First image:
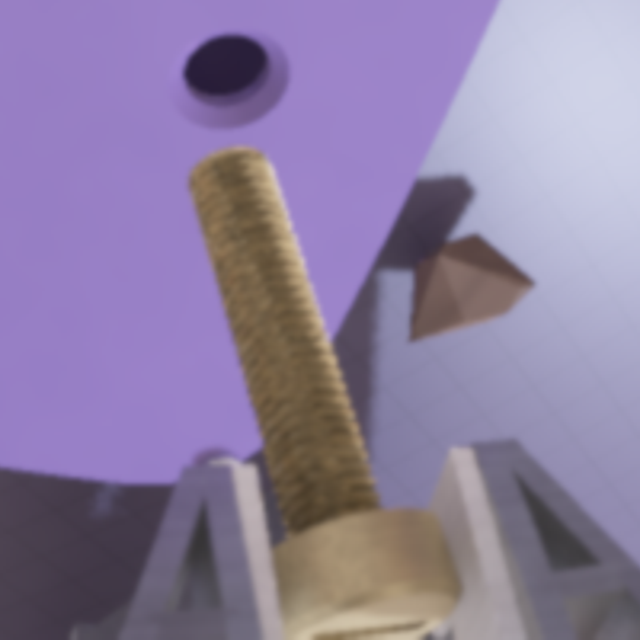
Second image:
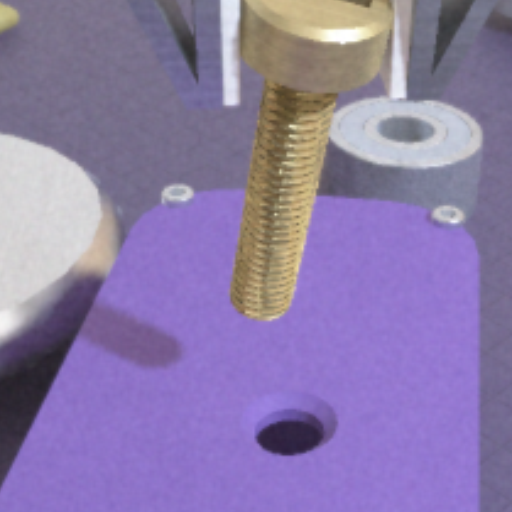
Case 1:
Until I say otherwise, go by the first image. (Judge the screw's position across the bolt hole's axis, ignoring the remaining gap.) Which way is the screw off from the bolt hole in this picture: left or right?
left
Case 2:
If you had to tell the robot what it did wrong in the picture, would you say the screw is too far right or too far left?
I'd say it's too far left.
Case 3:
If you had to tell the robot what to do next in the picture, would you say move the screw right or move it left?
I'd say move it right.
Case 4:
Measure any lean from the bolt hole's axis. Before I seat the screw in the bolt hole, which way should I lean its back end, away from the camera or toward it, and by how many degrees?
Toward the camera, by 15 degrees.
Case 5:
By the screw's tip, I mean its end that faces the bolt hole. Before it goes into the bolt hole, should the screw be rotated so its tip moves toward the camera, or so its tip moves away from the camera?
It should be rotated so its tip moves away from the camera.
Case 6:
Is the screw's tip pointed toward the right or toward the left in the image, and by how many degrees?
Toward the left, 2°
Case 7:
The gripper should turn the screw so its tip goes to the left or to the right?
So the tip goes to the right.
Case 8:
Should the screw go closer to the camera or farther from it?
Farther
